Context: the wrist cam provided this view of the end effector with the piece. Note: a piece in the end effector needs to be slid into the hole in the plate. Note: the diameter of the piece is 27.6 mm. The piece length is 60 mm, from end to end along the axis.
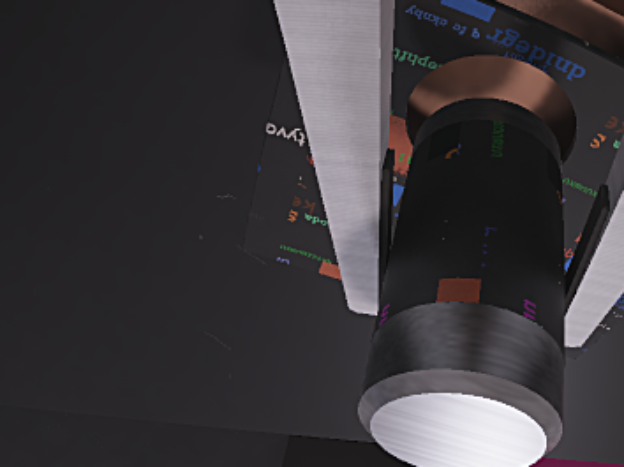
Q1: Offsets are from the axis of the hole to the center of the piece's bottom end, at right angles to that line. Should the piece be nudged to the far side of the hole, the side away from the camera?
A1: Yes
